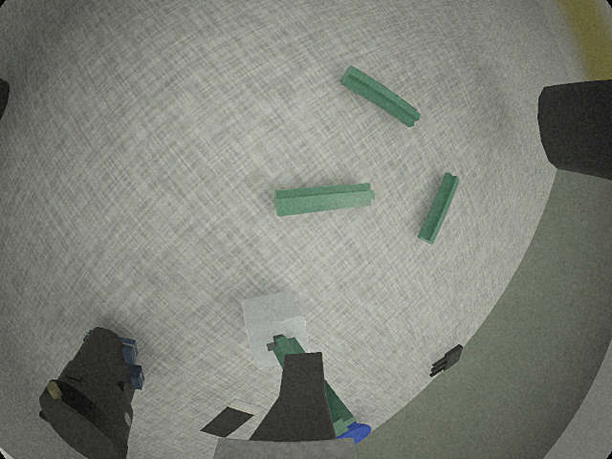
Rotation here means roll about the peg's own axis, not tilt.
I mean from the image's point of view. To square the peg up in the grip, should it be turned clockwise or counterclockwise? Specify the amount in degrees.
13.8 deg clockwise
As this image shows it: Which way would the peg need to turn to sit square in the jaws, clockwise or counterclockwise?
clockwise
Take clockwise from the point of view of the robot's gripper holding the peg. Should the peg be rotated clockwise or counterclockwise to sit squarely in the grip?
clockwise
